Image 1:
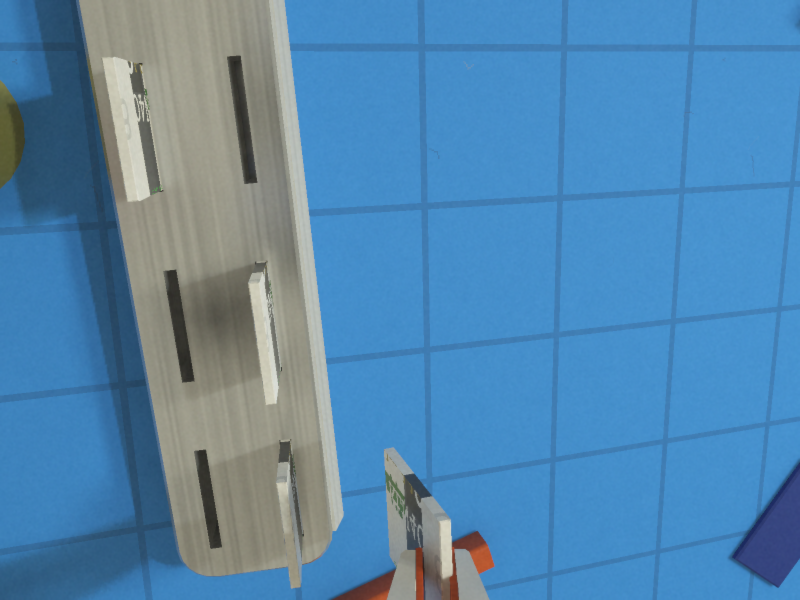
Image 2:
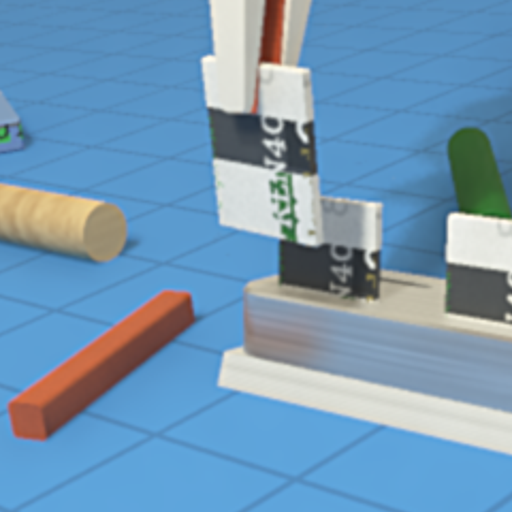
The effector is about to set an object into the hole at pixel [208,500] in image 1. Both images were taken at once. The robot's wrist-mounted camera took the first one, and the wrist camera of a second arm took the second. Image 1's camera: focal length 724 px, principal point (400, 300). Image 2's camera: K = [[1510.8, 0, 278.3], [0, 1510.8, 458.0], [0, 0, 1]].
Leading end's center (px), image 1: (391, 502)
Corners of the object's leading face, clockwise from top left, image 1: (383, 448), (393, 447), (398, 553), (389, 555)
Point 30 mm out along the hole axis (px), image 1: (185, 583)
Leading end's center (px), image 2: (270, 234)
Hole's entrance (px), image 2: (381, 279)
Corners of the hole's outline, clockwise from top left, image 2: (331, 272), (338, 270), (433, 286), (426, 288)
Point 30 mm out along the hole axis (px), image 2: (385, 134)
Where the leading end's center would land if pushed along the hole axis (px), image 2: (270, 314)
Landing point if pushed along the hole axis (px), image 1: (384, 467)
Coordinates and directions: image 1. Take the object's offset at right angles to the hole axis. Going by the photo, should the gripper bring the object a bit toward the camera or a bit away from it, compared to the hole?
A bit away from the camera, 8.8 mm.
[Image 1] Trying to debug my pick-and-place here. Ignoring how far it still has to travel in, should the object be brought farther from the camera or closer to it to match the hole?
Farther
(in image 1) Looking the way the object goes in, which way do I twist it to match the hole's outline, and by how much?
Counterclockwise, 3°
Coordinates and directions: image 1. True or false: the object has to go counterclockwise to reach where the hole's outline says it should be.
True.
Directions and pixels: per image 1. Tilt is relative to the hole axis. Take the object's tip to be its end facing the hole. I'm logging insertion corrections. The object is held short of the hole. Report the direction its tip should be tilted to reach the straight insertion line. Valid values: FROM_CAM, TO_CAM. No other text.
TO_CAM
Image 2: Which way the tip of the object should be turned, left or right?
It should be turned to the left.
